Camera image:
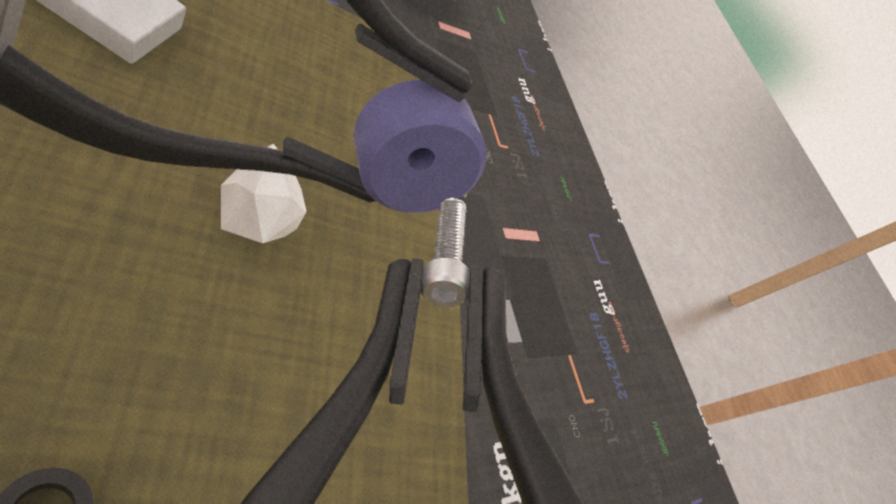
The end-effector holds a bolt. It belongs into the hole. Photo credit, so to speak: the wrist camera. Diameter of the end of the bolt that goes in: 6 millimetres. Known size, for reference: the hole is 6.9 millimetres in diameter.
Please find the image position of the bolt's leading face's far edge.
(455, 217)
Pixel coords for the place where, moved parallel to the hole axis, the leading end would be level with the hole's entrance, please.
(433, 146)
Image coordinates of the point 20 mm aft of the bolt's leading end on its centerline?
(446, 276)
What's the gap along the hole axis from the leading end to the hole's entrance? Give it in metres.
0.0216 m
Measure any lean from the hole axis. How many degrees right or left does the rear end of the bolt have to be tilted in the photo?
16° right.
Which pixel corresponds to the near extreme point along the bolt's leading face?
(450, 197)
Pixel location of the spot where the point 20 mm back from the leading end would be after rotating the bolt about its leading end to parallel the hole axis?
(475, 277)
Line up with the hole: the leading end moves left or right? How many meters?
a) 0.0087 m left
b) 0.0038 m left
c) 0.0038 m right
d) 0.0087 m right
b
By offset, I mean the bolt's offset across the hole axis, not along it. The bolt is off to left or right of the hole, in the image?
Right
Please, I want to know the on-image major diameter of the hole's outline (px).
28 px
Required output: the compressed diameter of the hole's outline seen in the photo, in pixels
21 px
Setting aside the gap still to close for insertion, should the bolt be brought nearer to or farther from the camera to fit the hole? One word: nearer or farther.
farther
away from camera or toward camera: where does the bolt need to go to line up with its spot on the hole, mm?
away from camera, 2.6 mm
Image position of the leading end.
(453, 207)
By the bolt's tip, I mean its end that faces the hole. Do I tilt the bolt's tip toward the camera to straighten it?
Yes.
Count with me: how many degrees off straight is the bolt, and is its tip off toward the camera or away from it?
6 degrees, away from the camera.
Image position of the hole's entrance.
(421, 159)
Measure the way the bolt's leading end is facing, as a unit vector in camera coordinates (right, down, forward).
[0.07, -0.73, 0.68]
